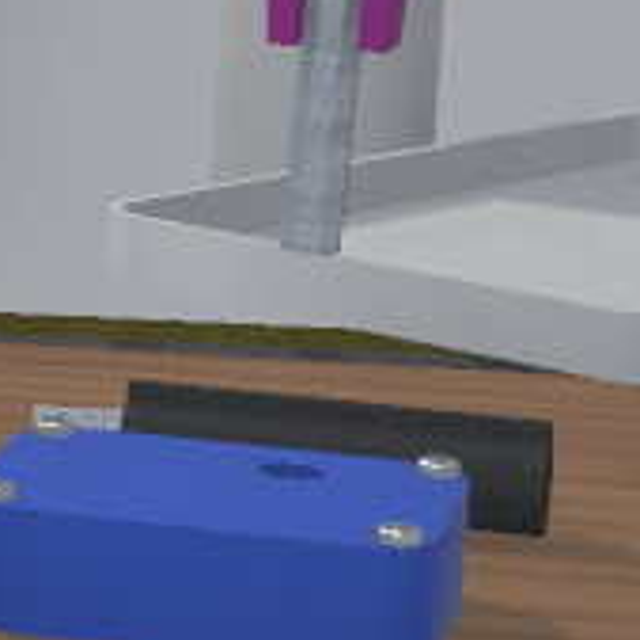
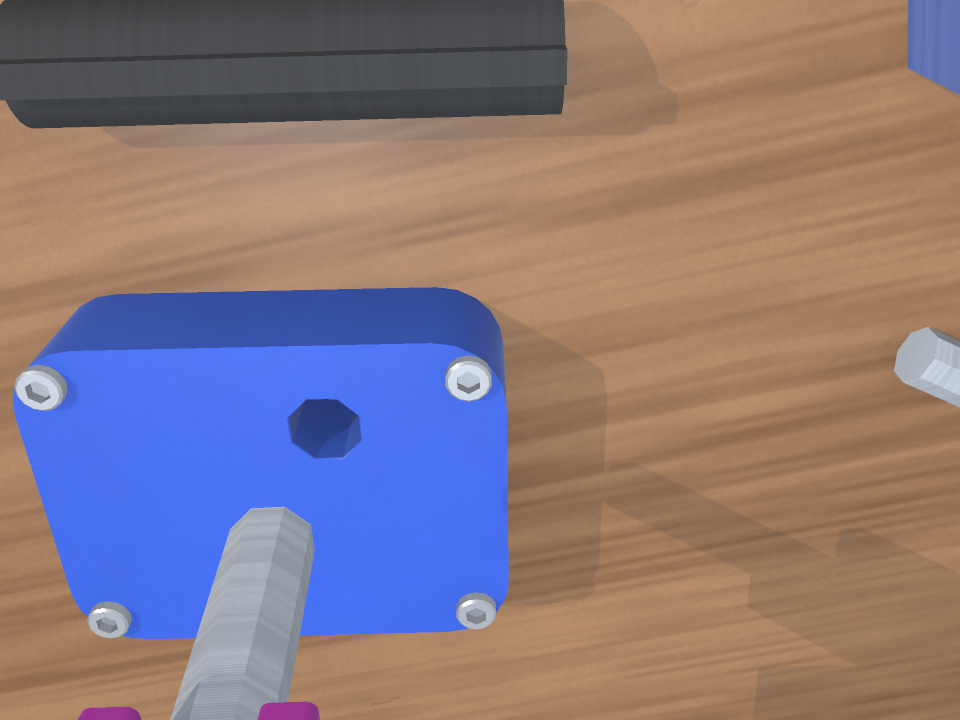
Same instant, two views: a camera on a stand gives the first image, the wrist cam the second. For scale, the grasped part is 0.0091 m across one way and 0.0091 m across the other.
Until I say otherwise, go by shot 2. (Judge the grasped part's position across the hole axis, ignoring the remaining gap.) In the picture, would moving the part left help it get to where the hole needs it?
No
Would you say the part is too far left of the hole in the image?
Yes
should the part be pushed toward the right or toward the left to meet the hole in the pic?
toward the right
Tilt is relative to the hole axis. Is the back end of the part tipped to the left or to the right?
right
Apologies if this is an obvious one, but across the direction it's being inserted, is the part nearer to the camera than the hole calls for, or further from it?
nearer
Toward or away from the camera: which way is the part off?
Toward the camera
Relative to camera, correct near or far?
Far
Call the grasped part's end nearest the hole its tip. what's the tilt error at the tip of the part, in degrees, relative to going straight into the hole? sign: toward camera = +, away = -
-3°
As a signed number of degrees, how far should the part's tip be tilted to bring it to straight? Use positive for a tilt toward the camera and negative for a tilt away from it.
+3°
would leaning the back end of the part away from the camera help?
yes
